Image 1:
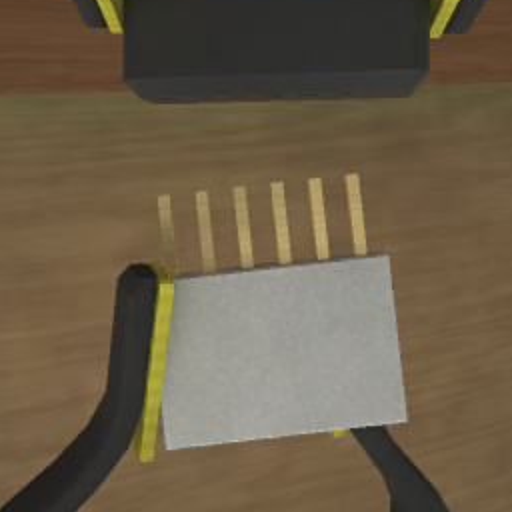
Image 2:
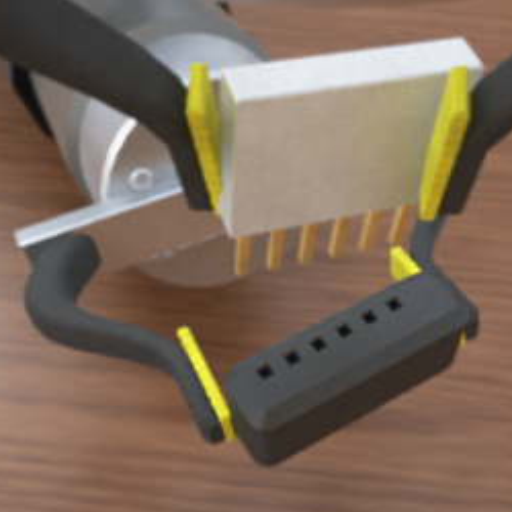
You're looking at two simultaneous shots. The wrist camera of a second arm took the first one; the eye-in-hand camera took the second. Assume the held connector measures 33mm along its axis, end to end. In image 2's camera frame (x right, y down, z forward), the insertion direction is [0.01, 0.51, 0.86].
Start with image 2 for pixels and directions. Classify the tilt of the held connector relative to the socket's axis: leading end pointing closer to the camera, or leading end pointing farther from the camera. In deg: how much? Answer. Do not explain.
closer, 2°
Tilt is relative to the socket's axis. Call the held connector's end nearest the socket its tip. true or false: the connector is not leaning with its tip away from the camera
true
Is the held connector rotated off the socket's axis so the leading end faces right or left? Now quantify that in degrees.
left, 6°
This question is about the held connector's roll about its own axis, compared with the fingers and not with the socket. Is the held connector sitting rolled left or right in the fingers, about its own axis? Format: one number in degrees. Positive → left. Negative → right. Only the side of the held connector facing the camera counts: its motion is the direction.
-22
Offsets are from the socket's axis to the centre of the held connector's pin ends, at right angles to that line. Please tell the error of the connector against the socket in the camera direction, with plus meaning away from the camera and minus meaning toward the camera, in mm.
+6.0 mm
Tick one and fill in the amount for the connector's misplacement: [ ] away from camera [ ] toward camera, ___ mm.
Away from camera, 6.0 mm
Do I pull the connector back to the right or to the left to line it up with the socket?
right
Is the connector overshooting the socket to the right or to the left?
left
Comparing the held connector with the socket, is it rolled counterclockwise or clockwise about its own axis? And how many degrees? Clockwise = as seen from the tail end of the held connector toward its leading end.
clockwise, 12°
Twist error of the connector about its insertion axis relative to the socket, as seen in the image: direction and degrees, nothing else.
clockwise 12°
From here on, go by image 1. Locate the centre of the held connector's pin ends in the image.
(257, 184)
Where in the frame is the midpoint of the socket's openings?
(255, 96)
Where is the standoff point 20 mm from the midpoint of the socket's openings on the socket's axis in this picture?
(255, 235)
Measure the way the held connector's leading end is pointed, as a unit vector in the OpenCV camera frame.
[-0.11, -0.99, 0.02]
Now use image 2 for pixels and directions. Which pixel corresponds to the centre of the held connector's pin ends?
(319, 256)
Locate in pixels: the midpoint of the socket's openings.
(331, 336)
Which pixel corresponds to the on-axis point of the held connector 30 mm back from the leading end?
(352, 87)
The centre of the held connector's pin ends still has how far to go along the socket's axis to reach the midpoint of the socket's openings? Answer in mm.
12.8 mm
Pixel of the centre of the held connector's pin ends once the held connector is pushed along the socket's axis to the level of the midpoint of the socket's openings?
(317, 306)
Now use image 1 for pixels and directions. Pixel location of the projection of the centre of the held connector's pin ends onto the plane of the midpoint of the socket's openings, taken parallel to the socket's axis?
(257, 89)
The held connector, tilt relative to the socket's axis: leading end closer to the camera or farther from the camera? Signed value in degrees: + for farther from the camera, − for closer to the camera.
0
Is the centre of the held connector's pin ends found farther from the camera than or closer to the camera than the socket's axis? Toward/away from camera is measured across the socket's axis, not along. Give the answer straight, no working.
closer
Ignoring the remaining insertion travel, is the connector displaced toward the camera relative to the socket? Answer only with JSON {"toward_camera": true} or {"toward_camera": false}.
{"toward_camera": true}
